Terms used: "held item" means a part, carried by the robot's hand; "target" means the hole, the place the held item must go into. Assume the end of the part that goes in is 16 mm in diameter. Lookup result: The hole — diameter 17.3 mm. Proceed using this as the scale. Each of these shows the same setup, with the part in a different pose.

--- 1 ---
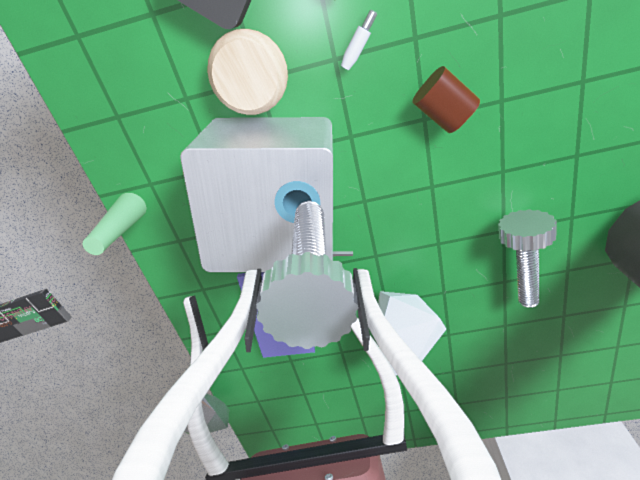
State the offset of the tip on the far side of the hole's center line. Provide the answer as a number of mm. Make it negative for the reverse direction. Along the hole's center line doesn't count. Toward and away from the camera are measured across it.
-5

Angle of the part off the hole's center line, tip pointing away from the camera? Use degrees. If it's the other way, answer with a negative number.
-1.5

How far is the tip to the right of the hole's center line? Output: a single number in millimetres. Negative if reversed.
7

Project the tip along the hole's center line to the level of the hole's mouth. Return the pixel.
(311, 197)

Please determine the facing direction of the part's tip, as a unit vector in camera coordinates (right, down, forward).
[-0.01, -0.54, 0.84]

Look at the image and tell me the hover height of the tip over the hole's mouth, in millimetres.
21 mm

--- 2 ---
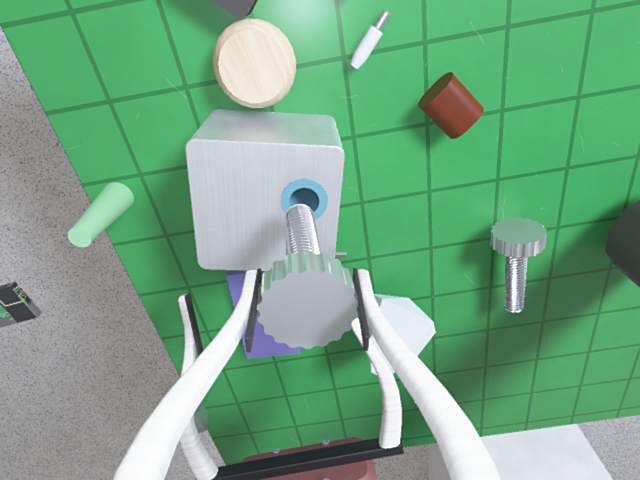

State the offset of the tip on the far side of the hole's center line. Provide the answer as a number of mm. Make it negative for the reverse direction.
1

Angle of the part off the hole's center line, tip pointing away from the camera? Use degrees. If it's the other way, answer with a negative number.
-0.1

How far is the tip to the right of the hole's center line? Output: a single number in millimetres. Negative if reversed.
-3

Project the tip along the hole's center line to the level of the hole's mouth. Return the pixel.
(299, 203)

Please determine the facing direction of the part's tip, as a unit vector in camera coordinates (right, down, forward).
[-0.09, -0.51, 0.85]

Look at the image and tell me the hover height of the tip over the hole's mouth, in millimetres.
17 mm

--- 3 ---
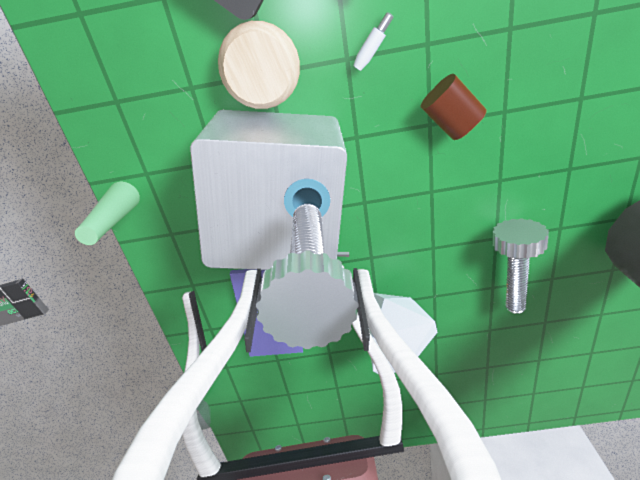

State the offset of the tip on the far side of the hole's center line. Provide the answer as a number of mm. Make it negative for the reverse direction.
0

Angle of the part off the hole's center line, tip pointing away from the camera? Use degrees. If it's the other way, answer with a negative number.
0.0

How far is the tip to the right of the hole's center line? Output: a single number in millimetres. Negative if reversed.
0

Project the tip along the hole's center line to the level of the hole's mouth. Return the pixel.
(307, 201)

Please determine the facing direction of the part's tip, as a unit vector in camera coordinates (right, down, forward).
[-0.03, -0.51, 0.86]

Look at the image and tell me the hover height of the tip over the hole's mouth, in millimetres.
20 mm

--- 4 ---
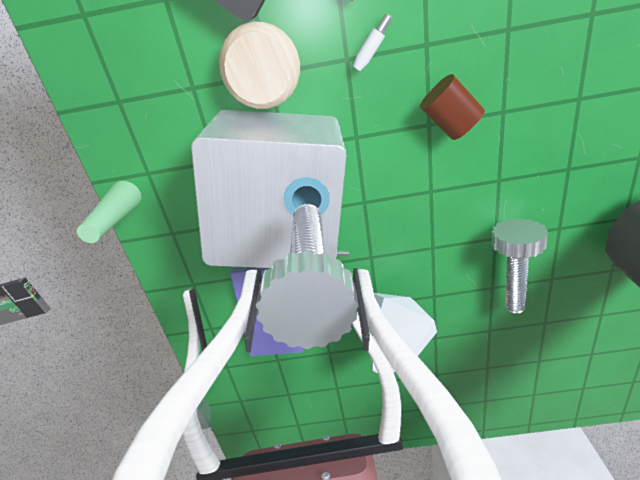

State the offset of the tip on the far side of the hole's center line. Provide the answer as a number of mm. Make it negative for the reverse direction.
0

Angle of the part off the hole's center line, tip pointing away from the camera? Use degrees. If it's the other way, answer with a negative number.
-0.5

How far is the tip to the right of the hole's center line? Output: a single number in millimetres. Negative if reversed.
0

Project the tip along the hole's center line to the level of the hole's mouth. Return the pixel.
(307, 199)

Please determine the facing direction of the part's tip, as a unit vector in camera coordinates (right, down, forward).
[-0.03, -0.51, 0.86]

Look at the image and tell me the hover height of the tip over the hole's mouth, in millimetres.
22 mm

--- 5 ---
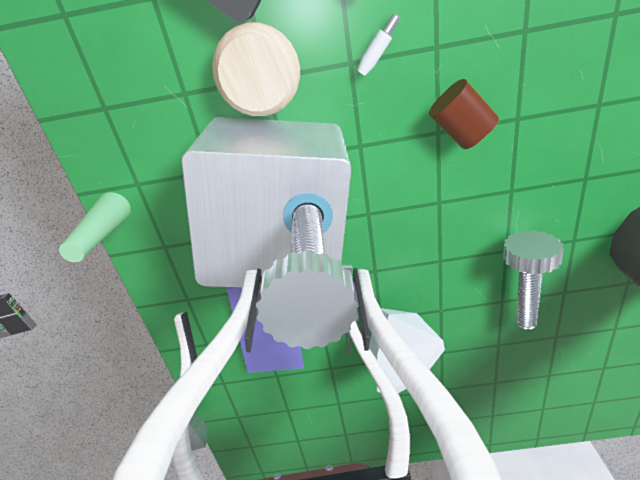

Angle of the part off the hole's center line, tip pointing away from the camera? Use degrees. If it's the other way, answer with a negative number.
0.2

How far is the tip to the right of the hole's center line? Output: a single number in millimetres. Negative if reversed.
0

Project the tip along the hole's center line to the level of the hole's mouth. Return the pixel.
(307, 216)

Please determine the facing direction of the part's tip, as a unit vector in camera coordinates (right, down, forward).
[-0.03, -0.51, 0.86]

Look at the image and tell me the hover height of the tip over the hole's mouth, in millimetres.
0 mm

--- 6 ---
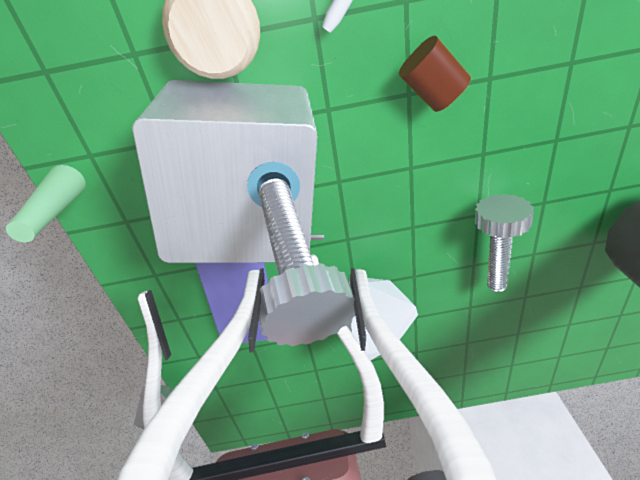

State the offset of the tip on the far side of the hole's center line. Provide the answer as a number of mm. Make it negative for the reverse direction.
0

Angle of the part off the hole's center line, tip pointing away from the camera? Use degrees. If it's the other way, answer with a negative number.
-12.4

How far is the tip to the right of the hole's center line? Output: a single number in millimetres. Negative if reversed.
0

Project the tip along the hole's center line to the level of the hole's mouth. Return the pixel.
(273, 187)

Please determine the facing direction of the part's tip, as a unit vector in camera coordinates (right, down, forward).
[-0.26, -0.73, 0.63]

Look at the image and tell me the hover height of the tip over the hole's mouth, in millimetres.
3 mm
